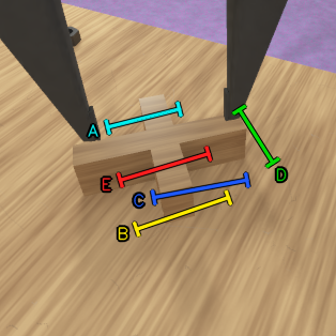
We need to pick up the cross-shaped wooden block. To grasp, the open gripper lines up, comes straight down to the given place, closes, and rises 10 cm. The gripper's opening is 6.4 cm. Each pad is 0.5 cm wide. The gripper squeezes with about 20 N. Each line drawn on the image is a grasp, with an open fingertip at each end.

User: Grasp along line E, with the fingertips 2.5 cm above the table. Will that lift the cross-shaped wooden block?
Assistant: Yes
